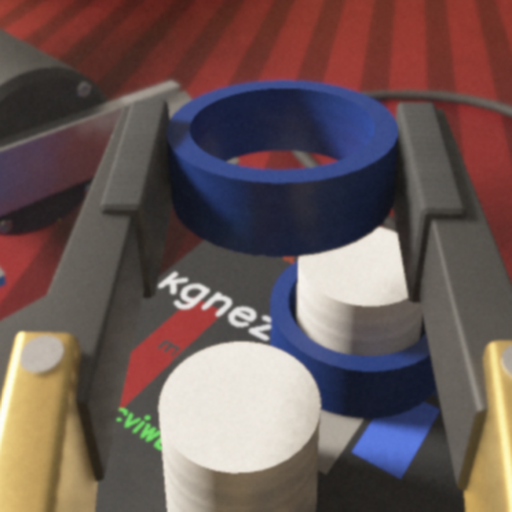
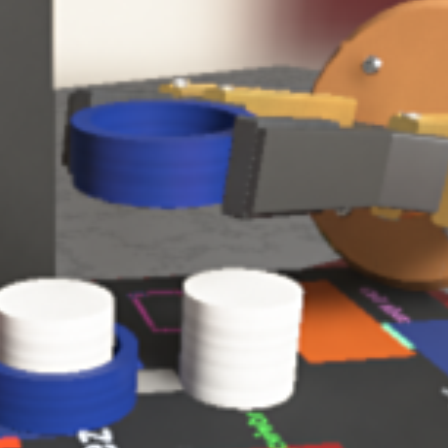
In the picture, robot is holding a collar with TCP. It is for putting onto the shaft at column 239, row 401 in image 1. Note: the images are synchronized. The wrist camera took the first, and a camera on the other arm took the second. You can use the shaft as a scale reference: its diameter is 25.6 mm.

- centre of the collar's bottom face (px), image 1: (282, 192)
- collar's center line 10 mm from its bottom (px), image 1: (281, 139)
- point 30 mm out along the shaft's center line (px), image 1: (236, 247)
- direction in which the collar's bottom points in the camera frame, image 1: [0.02, 0.91, 0.40]
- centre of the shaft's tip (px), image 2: (242, 288)
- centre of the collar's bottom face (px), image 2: (163, 181)
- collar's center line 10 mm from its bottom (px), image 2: (164, 132)
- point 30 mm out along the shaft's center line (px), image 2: (252, 153)
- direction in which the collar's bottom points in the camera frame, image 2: [0.01, 0.90, 0.43]
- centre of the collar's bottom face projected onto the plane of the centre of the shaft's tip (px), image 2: (158, 302)
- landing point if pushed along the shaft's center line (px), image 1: (280, 313)

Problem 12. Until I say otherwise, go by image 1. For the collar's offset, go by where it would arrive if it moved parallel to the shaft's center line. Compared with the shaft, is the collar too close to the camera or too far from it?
Too far

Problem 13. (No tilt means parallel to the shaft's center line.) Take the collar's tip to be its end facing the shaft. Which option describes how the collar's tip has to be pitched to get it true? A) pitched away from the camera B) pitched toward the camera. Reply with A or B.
A

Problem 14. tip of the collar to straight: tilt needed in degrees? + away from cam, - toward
+2°

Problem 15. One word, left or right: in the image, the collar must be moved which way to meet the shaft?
left

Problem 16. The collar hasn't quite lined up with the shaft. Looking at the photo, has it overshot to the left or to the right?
It has overshot to the right.
